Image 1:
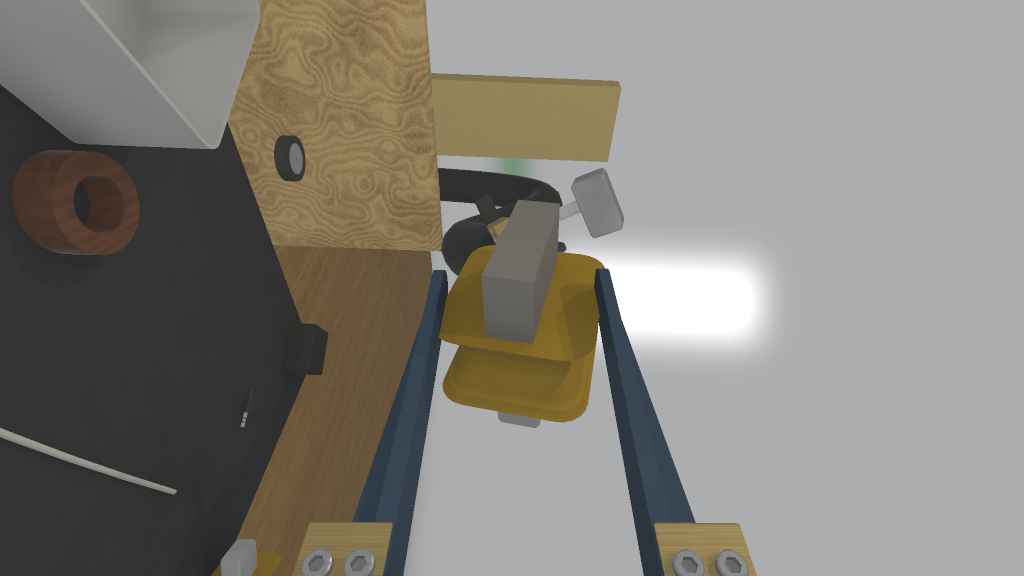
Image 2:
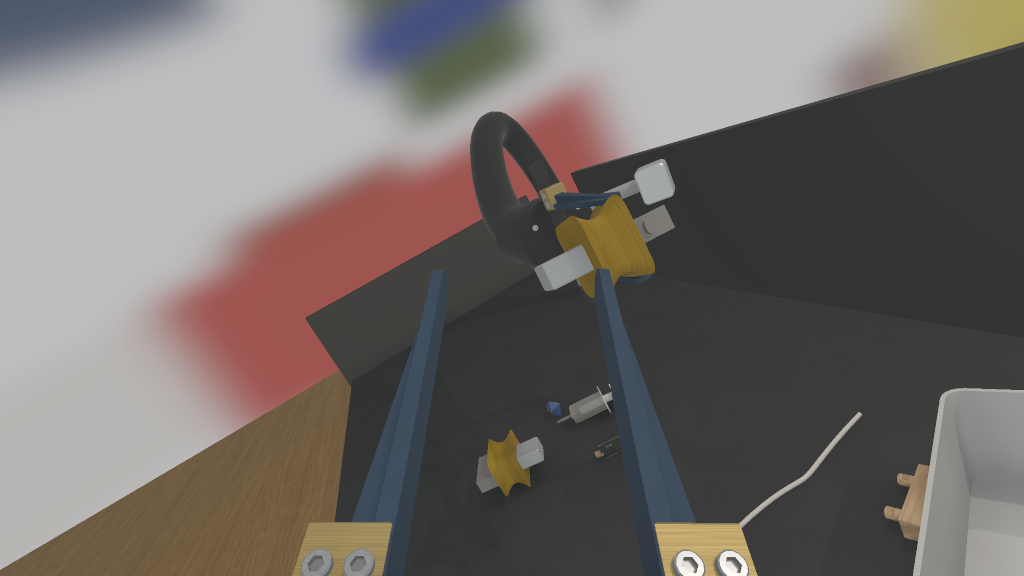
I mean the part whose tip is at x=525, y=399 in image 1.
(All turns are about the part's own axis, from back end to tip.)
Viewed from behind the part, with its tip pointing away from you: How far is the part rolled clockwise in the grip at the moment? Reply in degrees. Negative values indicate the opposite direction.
13
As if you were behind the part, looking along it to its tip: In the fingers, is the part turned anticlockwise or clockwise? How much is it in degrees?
13° clockwise
